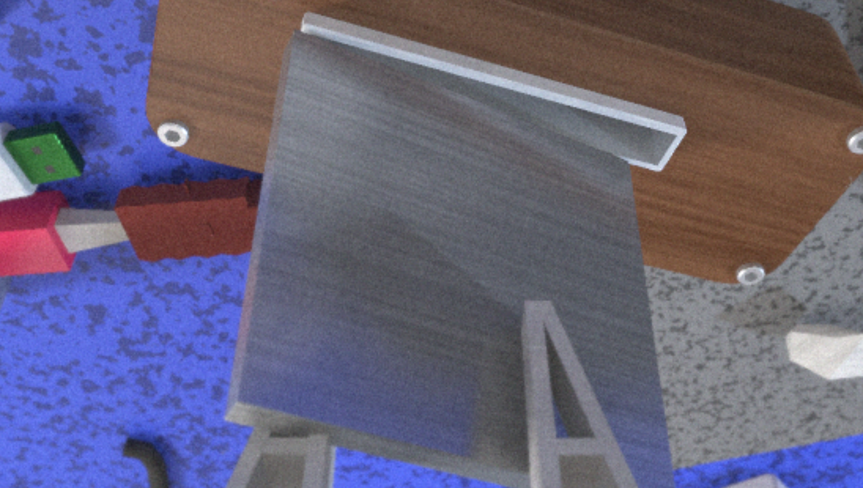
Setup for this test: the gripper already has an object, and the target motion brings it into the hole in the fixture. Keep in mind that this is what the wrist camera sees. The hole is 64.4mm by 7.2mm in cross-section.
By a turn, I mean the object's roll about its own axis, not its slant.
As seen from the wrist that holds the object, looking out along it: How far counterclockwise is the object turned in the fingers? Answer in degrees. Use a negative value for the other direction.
-27
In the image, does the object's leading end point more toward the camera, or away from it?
away
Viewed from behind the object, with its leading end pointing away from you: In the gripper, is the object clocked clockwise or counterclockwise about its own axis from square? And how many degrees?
clockwise, 27°
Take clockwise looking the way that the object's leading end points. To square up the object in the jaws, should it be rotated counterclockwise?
yes
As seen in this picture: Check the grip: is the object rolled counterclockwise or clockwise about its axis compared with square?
clockwise
